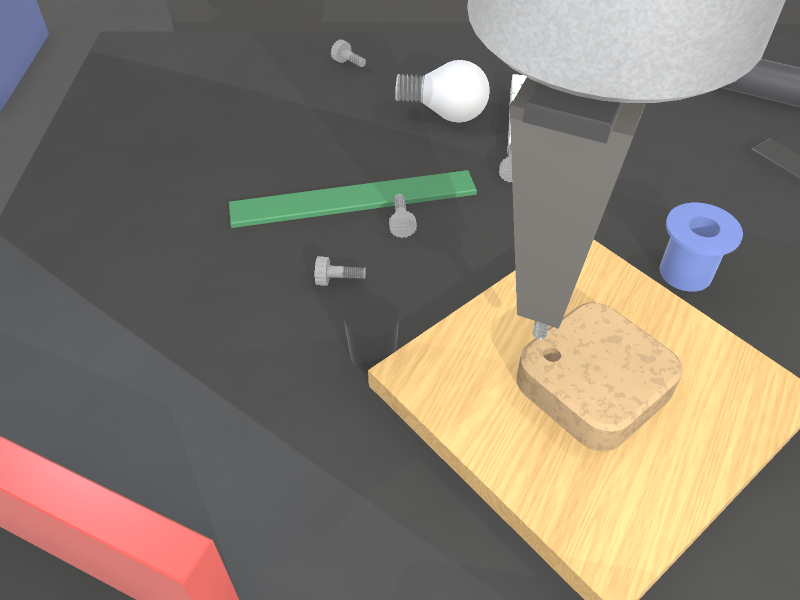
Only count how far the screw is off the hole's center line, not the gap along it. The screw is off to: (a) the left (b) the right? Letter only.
a

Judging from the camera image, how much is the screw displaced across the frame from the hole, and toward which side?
6.9 mm toward the left

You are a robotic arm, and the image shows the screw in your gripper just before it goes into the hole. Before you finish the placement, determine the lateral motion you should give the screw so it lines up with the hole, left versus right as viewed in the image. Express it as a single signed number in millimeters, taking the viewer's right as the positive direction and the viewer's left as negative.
+6.9 mm

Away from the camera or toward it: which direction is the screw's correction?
Toward the camera.
